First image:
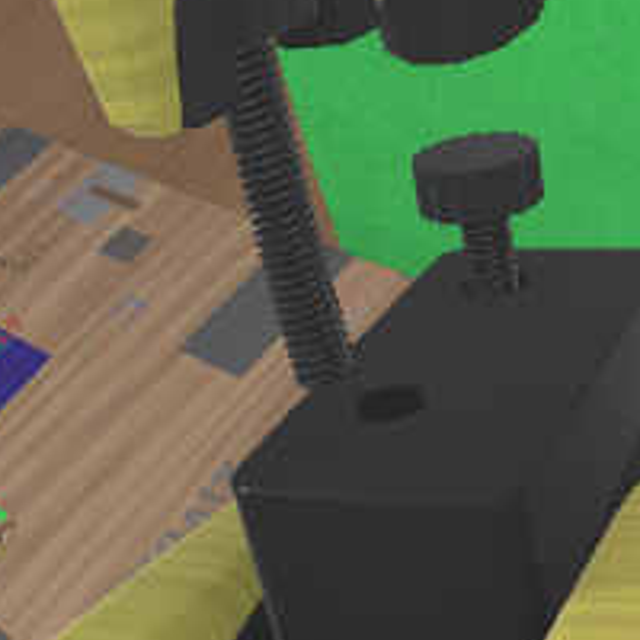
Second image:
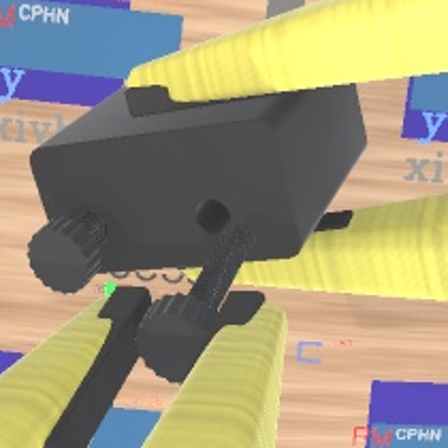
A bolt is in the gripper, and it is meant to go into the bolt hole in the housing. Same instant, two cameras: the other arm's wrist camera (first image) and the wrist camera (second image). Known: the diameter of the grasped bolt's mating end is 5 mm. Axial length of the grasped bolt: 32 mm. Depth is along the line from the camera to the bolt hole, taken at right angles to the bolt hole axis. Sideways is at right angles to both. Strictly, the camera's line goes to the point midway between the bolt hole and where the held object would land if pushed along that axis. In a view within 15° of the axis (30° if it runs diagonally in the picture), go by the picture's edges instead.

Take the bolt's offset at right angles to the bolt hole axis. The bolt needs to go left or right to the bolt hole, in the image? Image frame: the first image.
Right
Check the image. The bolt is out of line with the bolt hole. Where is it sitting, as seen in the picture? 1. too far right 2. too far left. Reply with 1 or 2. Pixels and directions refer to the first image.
2
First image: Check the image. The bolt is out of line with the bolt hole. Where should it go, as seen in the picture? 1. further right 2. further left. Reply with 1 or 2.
1
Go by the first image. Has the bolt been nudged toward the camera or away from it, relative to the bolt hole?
Toward it
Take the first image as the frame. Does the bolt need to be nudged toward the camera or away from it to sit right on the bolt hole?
Away from it
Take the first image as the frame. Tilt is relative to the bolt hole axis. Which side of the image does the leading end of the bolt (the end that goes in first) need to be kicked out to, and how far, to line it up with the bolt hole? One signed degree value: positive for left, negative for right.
4°
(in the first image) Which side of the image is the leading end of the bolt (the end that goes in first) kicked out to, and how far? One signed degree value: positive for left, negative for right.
-4°
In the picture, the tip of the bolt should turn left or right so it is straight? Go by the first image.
left
